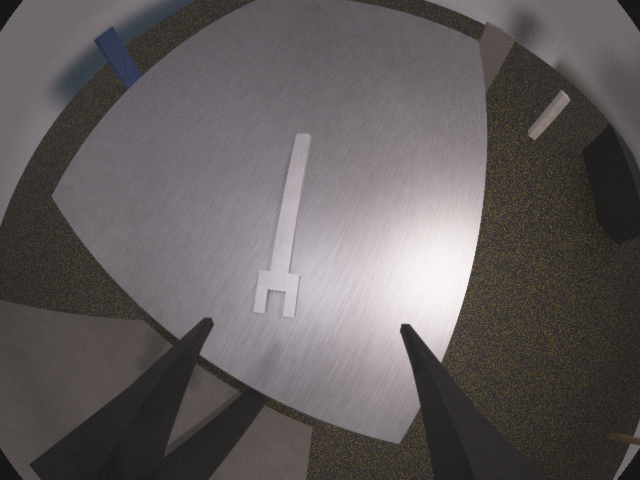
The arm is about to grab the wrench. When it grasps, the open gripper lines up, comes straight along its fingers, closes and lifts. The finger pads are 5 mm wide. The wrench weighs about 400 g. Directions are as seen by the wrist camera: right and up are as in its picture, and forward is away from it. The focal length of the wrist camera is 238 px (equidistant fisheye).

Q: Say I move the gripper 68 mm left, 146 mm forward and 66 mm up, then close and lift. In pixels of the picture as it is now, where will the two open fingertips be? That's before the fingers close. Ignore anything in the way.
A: (213, 219) and (293, 218)

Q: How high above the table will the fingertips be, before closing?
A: 8 mm

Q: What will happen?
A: A finger hits the wrench on the way in.

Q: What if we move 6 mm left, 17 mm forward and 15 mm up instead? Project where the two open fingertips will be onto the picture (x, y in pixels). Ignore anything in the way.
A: (214, 286) and (382, 291)

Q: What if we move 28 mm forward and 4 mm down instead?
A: (232, 313) and (385, 317)
